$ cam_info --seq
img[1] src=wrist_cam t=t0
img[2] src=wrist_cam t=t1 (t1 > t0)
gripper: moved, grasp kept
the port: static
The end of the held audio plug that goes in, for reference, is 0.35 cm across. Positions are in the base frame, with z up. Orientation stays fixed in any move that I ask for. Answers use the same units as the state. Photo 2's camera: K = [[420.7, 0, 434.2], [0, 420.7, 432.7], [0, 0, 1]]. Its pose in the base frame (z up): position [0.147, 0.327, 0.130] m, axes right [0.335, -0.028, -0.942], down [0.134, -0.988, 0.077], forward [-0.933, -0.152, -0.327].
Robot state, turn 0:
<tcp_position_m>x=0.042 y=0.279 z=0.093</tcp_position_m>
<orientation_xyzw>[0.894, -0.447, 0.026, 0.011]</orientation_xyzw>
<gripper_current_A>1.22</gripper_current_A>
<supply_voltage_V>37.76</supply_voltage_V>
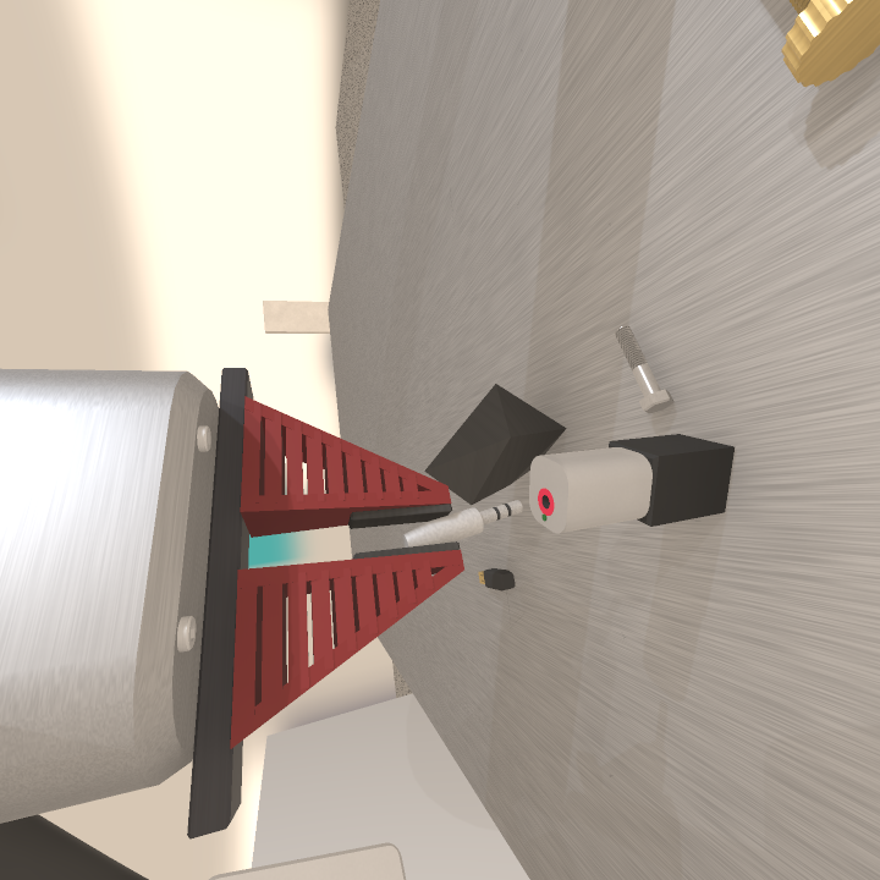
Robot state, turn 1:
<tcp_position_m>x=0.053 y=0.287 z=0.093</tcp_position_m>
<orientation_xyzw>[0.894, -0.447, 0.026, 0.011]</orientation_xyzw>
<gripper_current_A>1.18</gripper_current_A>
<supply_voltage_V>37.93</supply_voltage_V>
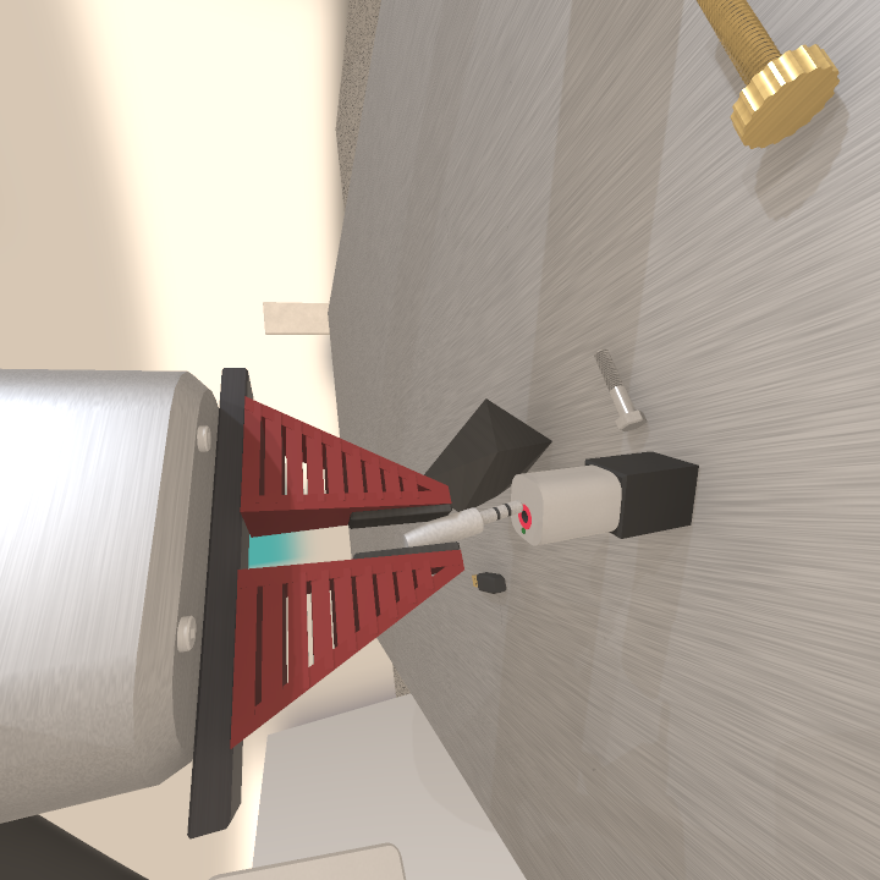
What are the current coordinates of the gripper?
x=0.053 y=0.287 z=0.093

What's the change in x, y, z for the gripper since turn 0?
x=0.011 y=0.008 z=0.000

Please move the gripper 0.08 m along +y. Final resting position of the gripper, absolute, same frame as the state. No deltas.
x=0.053 y=0.367 z=0.093
